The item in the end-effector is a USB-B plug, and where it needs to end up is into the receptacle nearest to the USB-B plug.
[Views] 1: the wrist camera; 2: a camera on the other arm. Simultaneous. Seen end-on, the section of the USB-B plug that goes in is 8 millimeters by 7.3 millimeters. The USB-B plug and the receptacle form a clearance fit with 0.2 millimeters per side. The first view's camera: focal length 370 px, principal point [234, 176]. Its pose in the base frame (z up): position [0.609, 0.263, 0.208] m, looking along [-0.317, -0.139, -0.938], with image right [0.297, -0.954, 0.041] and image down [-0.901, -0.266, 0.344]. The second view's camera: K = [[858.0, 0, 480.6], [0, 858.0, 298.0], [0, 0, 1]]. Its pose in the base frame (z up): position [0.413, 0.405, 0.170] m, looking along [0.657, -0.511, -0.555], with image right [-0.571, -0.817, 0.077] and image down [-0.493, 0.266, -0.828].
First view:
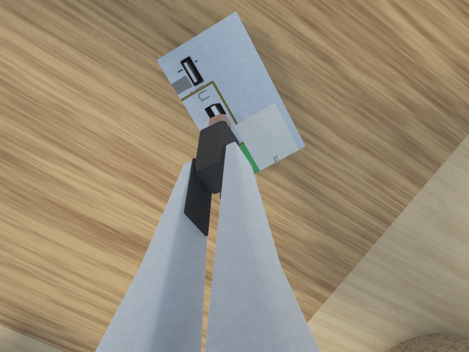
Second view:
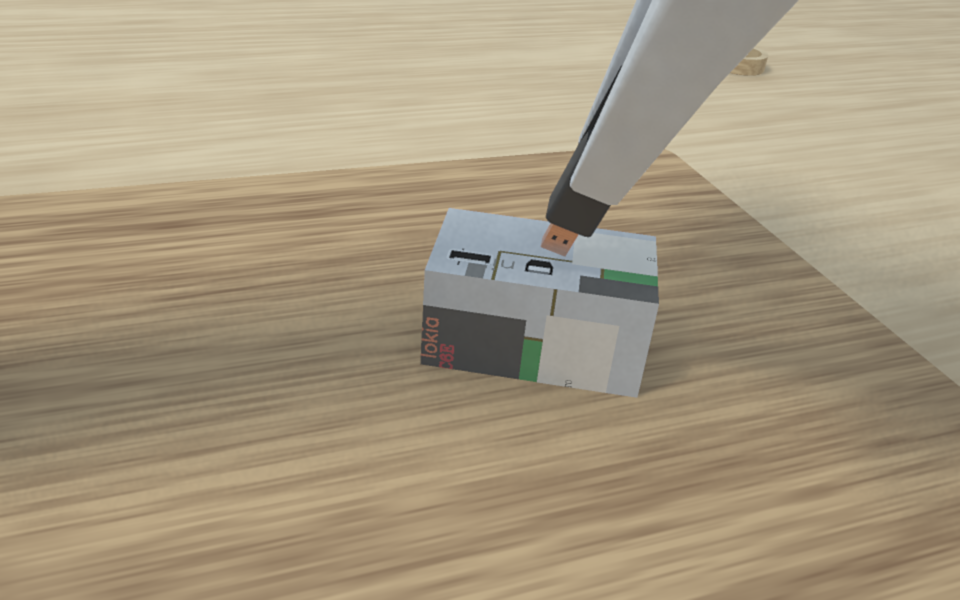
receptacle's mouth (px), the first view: [216, 112]
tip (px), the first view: [221, 121]
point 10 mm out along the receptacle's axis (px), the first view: [215, 116]
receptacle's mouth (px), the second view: [539, 266]
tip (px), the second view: [554, 244]
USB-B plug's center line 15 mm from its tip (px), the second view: [574, 209]
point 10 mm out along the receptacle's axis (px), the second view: [543, 238]
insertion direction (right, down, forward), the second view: [-0.08, 0.83, 0.55]
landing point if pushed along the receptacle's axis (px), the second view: [550, 267]
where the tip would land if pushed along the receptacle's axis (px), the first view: [220, 118]

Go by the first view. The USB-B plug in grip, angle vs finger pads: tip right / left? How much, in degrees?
0°

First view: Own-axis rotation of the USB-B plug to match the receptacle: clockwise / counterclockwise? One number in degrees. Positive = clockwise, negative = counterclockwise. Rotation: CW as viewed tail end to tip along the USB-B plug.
0

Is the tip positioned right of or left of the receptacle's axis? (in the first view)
right

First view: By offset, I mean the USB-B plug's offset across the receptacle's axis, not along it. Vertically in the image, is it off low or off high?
Low

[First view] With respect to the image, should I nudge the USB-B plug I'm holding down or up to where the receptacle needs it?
up

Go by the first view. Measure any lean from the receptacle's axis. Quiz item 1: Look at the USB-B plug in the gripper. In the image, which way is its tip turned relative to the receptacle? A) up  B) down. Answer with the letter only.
A

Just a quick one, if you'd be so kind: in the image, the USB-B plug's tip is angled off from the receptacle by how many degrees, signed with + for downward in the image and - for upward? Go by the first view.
-21°
